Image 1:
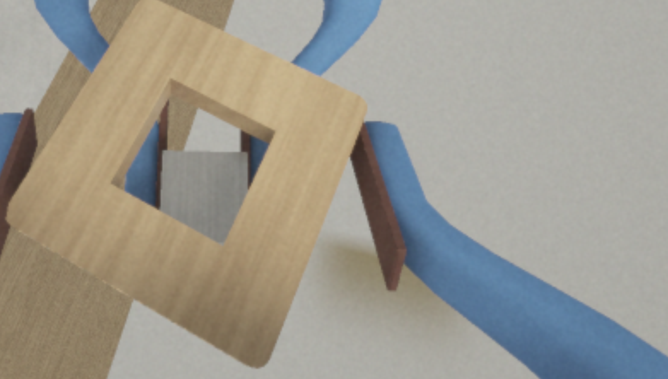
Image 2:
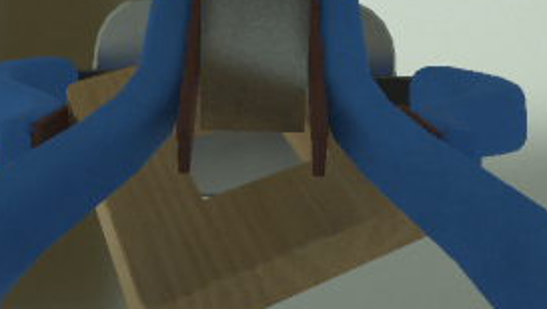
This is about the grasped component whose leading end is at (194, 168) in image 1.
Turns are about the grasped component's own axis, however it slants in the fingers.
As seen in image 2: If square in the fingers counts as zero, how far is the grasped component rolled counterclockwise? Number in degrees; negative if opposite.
26

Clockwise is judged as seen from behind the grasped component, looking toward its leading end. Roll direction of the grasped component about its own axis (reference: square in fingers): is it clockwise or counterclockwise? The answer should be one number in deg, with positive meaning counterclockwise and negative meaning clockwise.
-26

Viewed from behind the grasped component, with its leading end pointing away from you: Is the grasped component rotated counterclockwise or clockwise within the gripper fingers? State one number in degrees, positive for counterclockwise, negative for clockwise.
-26
